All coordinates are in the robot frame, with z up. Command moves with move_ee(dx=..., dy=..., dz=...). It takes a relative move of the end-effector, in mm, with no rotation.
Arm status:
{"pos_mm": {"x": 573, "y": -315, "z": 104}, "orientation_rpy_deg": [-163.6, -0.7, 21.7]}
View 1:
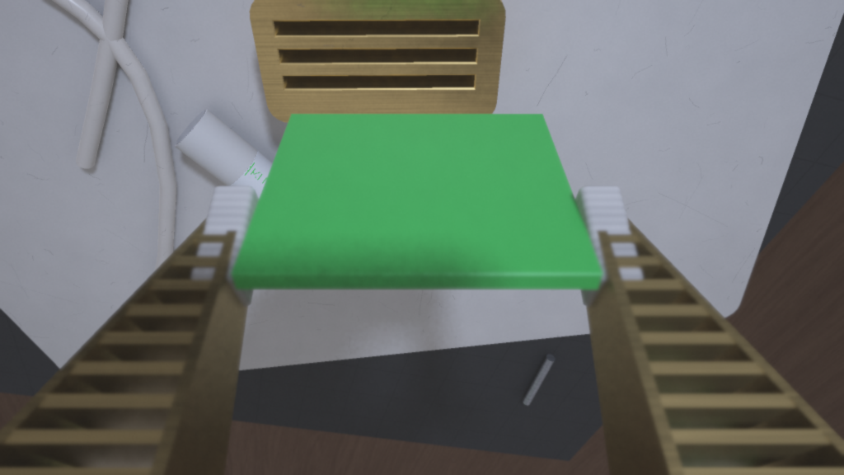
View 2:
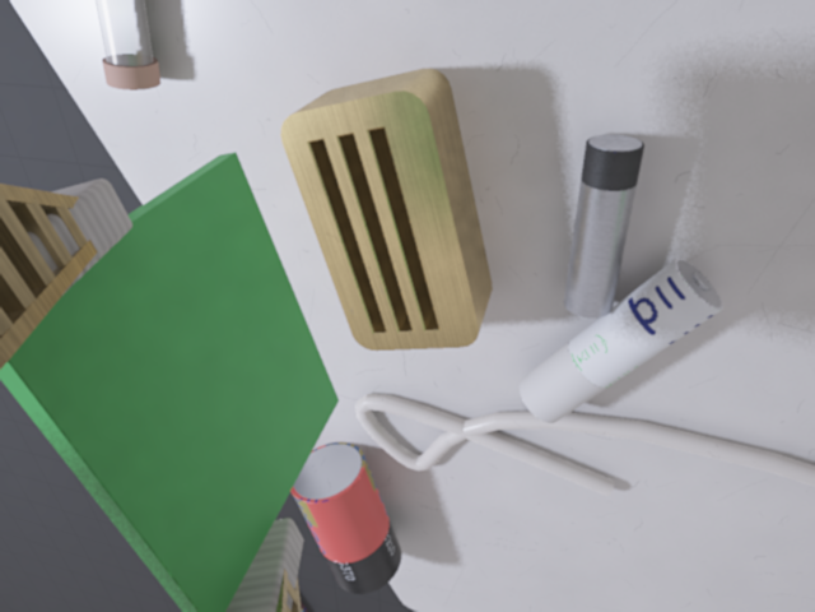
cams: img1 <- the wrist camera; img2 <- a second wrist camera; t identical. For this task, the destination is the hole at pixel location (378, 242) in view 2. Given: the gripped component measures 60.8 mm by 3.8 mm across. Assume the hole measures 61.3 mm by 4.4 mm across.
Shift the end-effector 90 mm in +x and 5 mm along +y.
move_ee(dx=90, dy=5, dz=0)
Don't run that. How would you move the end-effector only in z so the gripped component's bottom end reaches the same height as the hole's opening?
move_ee(dx=0, dy=0, dz=-45)
